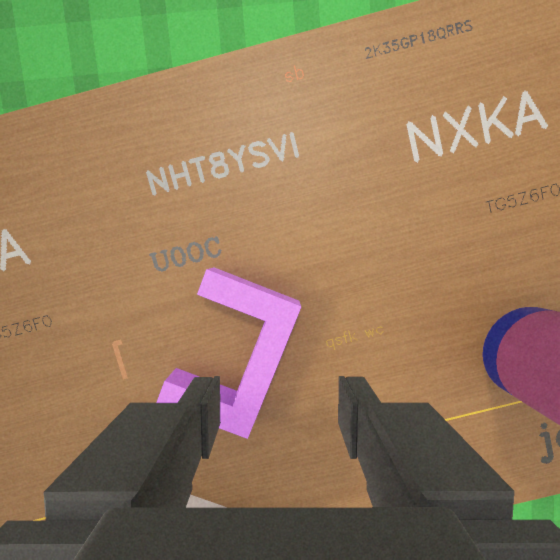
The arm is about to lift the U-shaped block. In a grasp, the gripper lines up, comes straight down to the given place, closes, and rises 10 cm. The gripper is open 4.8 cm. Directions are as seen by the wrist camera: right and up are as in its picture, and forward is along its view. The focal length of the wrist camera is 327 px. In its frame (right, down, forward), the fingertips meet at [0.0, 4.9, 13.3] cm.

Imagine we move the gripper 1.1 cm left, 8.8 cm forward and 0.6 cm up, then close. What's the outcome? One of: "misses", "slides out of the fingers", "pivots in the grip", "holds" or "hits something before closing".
holds

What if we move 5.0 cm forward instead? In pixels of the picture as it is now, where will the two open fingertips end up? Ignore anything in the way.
[236, 367] and [322, 367]

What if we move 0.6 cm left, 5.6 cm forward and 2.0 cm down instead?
[228, 398] and [311, 398]

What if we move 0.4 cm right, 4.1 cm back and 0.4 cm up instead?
[207, 437] and [376, 437]

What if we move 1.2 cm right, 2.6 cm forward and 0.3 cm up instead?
[254, 374] and [352, 374]

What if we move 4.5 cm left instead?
[109, 399] and [227, 399]

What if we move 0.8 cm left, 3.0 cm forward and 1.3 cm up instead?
[216, 352] and [311, 352]

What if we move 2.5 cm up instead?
[220, 337] and [338, 336]
